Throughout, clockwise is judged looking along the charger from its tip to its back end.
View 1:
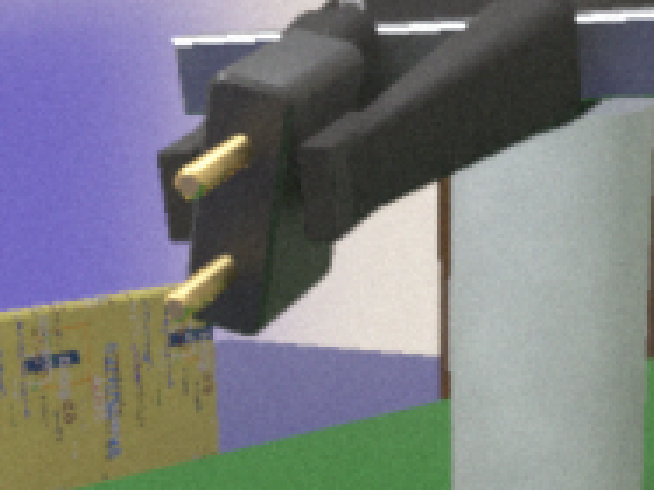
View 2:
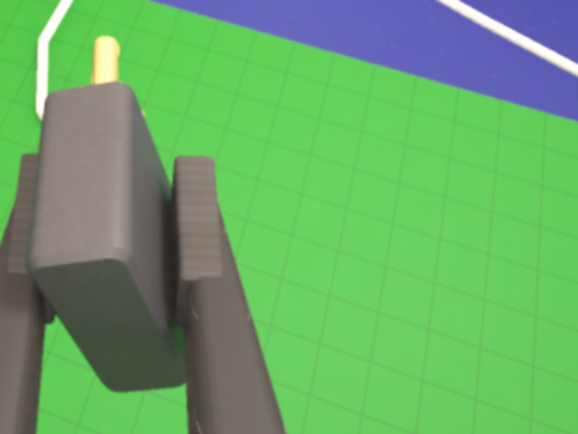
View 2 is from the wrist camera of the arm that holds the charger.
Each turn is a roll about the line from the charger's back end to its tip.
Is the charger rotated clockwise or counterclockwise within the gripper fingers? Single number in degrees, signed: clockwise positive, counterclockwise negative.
15.9
